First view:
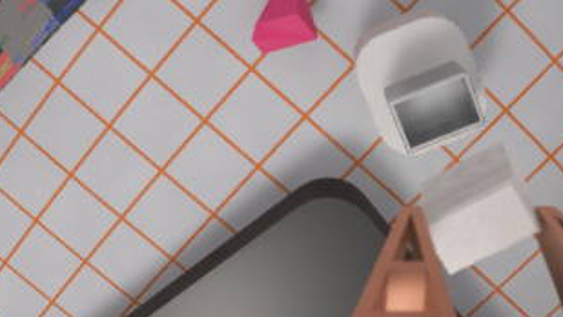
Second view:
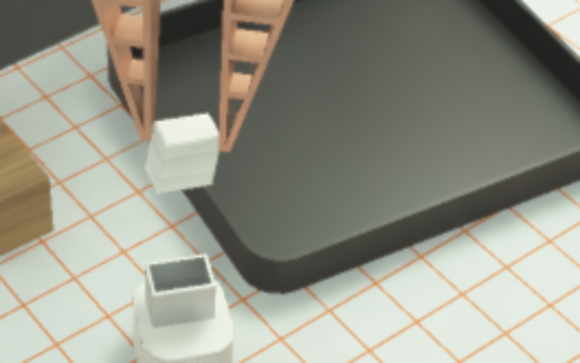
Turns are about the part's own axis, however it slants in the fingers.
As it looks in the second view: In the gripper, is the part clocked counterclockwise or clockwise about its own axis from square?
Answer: Counterclockwise
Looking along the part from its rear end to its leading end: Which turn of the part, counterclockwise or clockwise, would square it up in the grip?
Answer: Clockwise
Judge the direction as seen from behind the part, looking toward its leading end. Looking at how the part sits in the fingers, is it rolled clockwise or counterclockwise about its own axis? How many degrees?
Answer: Counterclockwise, 32°
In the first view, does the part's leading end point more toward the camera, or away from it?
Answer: Away
